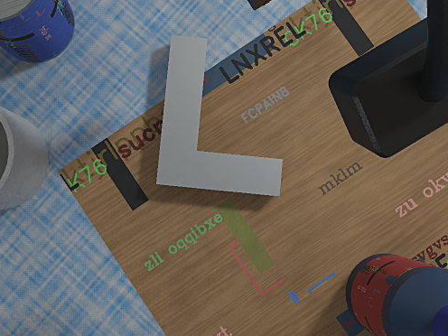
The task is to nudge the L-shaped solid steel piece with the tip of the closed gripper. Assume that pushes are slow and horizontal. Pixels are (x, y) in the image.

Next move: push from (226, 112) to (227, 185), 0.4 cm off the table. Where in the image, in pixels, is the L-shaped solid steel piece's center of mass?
(201, 134)

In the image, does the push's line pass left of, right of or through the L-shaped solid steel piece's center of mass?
Right of it

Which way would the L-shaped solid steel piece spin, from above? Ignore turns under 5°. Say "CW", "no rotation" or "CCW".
CW
